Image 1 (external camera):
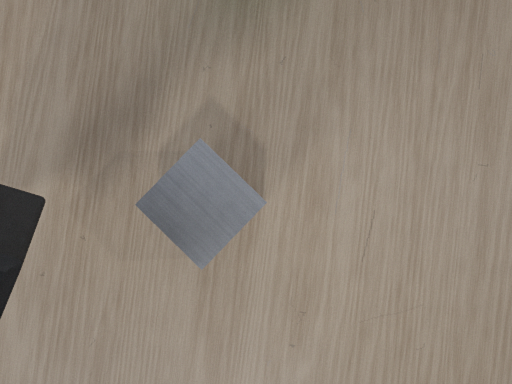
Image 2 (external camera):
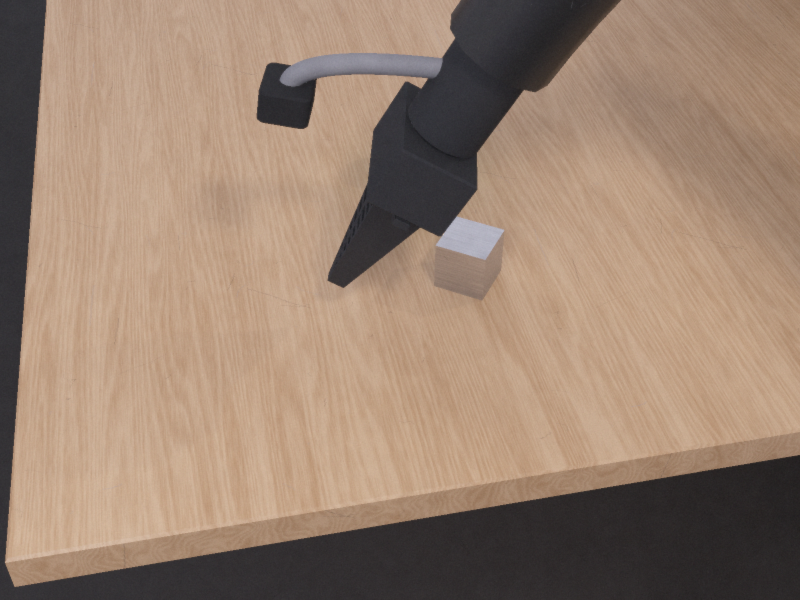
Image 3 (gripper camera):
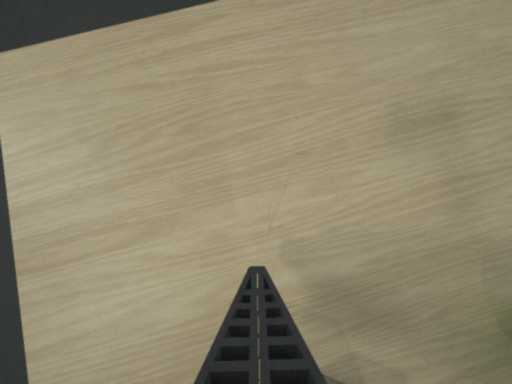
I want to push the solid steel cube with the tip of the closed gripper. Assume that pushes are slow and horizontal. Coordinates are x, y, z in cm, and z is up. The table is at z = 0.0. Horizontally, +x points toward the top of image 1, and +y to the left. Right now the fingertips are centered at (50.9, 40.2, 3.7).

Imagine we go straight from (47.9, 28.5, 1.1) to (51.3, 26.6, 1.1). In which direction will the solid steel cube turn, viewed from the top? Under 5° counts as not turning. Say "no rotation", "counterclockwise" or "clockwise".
counterclockwise
